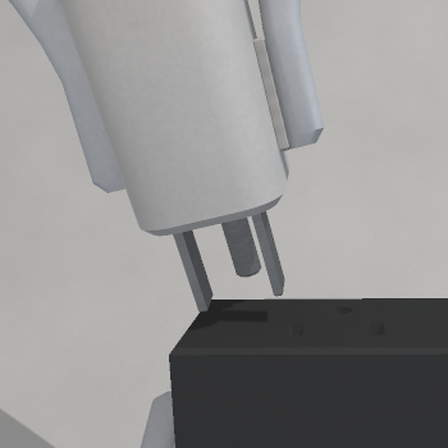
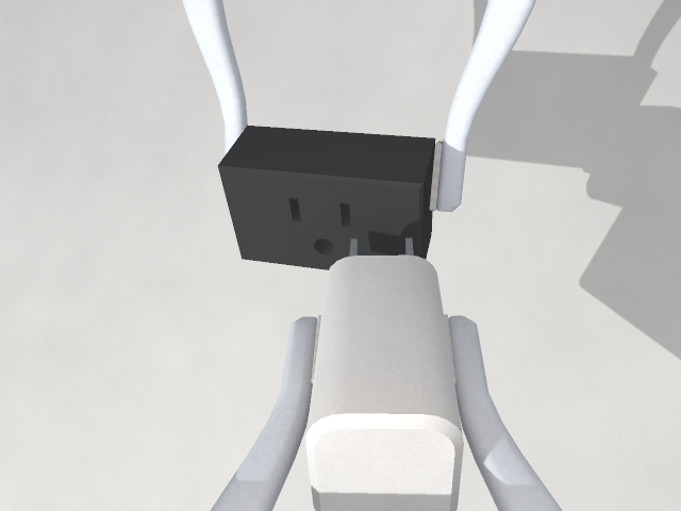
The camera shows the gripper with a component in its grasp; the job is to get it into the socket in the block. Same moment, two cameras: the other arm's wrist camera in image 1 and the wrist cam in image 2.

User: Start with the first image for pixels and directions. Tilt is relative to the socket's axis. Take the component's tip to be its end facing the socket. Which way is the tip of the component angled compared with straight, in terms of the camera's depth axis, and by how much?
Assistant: Away from the camera, 8.8°
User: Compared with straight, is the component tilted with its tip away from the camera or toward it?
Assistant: It's tilted with its tip away from the camera.
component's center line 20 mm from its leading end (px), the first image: (213, 174)
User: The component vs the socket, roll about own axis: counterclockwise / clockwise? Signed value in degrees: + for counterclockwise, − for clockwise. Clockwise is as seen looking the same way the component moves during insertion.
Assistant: 0.0
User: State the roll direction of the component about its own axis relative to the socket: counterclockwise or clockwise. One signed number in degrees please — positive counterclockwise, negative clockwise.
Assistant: 0.0
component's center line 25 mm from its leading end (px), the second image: (382, 335)
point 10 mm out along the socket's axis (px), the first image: (336, 260)
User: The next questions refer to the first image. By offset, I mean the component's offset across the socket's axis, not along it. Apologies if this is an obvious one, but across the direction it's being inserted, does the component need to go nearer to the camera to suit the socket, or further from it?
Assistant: nearer
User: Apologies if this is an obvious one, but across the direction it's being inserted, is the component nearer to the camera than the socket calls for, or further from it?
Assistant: further
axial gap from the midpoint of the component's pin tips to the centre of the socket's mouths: 4.5 mm
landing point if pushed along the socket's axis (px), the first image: (247, 310)
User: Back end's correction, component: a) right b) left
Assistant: a
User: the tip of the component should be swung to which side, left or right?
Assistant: left
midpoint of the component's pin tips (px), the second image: (381, 267)
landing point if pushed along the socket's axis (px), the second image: (385, 254)
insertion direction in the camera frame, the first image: [0.02, 0.97, 0.25]
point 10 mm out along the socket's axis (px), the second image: (310, 256)
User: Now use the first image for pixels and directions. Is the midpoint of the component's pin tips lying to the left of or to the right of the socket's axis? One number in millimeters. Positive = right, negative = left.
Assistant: -15.2
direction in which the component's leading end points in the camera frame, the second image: [0.05, -0.54, 0.84]
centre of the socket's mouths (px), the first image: (337, 319)
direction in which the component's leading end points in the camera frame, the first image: [0.24, 0.89, 0.39]
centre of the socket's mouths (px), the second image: (322, 229)
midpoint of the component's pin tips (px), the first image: (246, 285)
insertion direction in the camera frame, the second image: [0.26, -0.66, 0.71]
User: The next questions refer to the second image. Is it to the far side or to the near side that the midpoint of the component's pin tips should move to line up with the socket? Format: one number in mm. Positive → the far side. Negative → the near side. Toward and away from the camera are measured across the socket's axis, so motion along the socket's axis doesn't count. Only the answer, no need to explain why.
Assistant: -0.7
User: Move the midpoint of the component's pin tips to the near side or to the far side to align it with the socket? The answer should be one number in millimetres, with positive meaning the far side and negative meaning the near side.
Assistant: -0.7
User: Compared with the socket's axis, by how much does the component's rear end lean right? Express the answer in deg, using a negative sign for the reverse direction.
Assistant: 8.6
